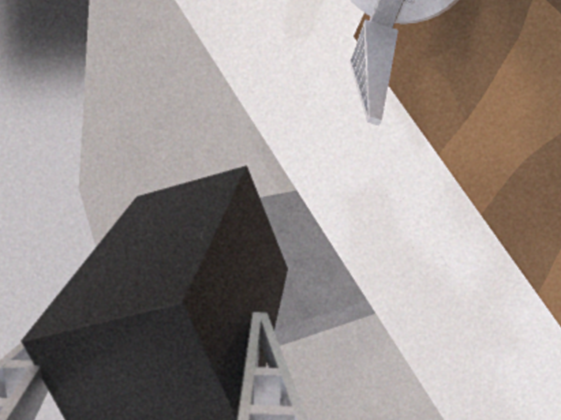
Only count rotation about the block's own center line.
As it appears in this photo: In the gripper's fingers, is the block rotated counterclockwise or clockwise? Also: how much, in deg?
Counterclockwise, 21°
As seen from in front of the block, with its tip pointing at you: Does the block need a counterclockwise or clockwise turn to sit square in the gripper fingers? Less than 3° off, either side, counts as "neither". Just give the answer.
Counterclockwise
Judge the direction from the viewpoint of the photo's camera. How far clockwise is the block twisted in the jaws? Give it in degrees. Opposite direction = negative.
-21
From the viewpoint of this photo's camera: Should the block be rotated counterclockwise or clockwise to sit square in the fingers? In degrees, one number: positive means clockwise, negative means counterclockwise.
21
